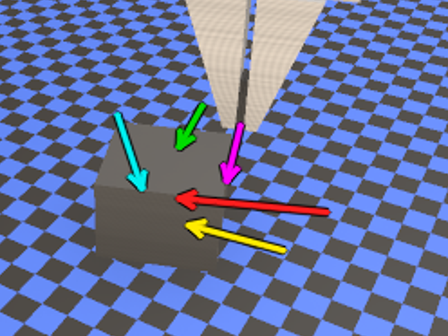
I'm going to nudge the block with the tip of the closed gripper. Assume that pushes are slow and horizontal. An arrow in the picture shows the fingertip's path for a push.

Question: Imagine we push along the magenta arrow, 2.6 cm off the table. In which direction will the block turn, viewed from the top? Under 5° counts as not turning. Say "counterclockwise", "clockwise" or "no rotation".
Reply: clockwise
